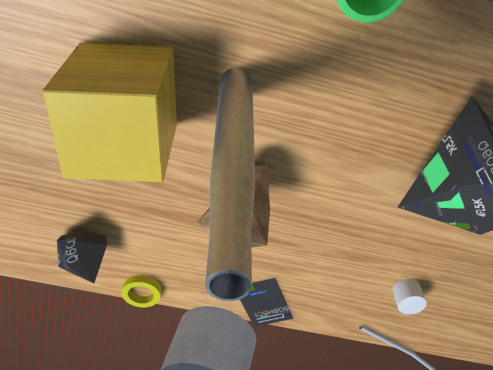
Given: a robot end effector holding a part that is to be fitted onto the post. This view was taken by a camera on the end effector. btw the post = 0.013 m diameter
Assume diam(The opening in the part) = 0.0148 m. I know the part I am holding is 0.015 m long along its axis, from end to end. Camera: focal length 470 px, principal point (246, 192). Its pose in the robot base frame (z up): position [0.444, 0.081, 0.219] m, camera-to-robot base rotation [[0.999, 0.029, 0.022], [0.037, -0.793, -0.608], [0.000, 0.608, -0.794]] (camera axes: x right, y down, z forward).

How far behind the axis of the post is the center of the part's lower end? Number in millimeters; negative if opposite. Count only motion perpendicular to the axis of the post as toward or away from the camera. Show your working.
Leading end at (218, 331), post at (228, 286)
Gap along the axis ≈ 17.6 mm
Pushed straight on, it lands at (221, 276)
Its miss has a component of 9.7 px toward the viewer
Scale that way ≈ 2.48 px/mm
Offset = 9.7 / 2.48 = 3.9 mm
Answer: -3.9
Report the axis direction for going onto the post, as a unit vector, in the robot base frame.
[0.00, 0.00, -1.00]
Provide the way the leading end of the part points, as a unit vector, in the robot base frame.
[0.21, 0.00, -0.98]
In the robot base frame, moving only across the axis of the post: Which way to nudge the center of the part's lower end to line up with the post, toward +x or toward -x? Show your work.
Move to the right ≈ 2.1 mm, along [1.00, -0.02, 0.00]
Move away from the viewer ≈ 3.9 mm, along [-0.02, -1.00, 0.00]
x: 2.1 × 1.0 + 3.9 × -0.02 = 2.0 mm
Answer: +x
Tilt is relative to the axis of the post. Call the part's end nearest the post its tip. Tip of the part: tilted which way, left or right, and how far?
12° to the right
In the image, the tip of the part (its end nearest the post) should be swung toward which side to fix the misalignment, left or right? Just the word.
left
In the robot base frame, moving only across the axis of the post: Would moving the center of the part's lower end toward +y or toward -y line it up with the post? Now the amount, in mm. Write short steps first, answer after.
Move to the right ≈ 2.1 mm, along [1.00, -0.02, 0.00]
Move away from the viewer ≈ 3.9 mm, along [-0.02, -1.00, 0.00]
y: 2.1 × -0.02 + 3.9 × -1.0 = -3.9 mm
Answer: -y, 3.9 mm
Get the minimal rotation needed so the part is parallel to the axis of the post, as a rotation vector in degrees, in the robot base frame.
[0, 12, 0]
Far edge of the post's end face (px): (227, 301)
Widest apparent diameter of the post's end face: 47 px
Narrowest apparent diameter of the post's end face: 31 px
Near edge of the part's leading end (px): (219, 306)
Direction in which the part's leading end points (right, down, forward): [0.21, -0.59, 0.78]
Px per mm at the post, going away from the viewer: 2.4
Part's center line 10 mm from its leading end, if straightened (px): (216, 369)
